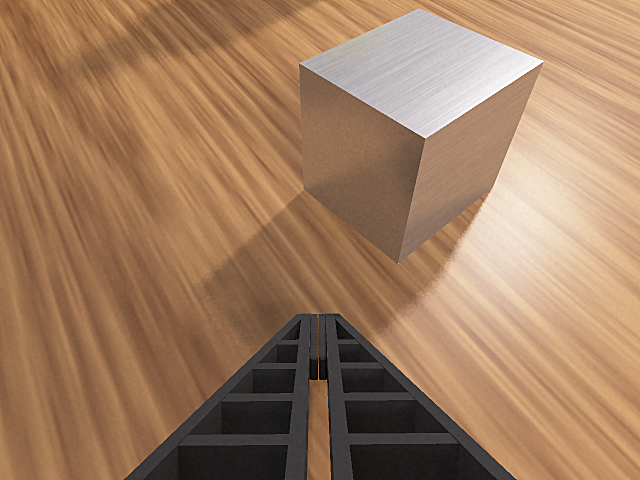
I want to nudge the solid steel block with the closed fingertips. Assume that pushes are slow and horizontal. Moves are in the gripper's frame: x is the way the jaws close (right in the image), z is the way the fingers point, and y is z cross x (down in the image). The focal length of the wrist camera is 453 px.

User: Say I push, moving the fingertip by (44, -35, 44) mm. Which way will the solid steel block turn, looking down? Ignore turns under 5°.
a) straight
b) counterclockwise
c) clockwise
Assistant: b
